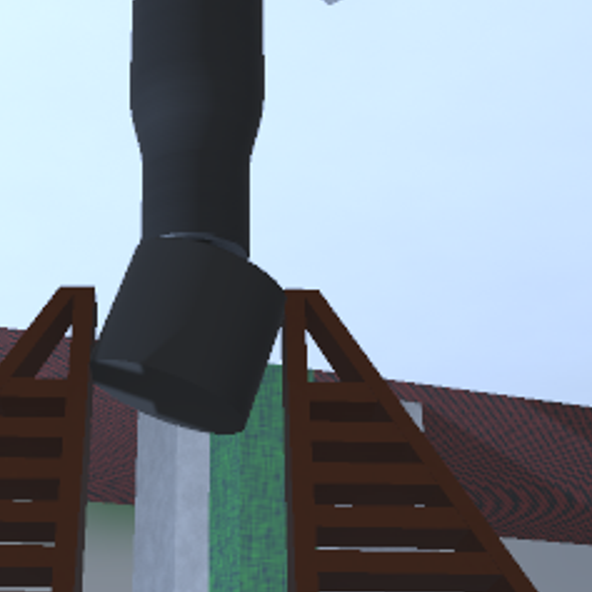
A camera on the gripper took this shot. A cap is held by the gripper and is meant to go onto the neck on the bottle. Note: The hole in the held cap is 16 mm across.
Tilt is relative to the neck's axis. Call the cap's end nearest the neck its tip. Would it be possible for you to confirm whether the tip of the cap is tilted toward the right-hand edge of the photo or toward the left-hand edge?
It is tilted toward the right-hand edge.
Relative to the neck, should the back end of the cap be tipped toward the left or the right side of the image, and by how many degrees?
Toward the right side, 19 degrees
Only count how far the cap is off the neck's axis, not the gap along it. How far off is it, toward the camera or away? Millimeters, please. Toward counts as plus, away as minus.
+13 mm
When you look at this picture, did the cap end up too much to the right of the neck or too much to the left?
right
